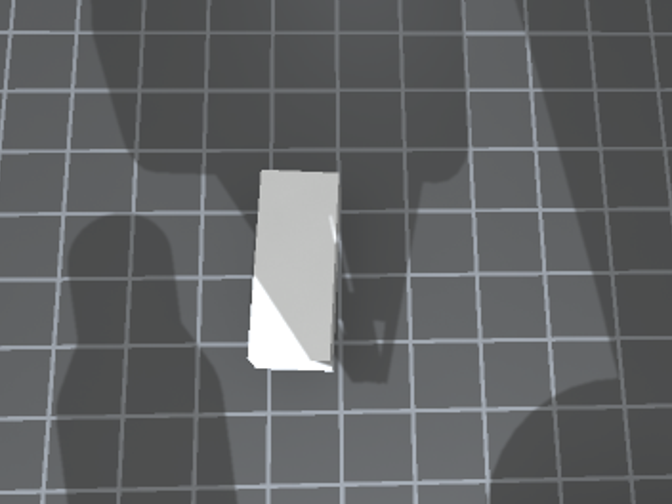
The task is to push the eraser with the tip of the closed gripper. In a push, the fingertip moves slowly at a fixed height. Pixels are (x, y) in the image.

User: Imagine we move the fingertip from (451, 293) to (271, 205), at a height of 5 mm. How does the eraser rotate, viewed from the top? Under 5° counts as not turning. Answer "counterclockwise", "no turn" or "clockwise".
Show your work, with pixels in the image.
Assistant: In the image, it goes mostly left.
The center of mass is at (297, 271).
The push's line passes above the center of mass.
Pushing left, above the center of mass, turns it counterclockwise.
Answer: counterclockwise
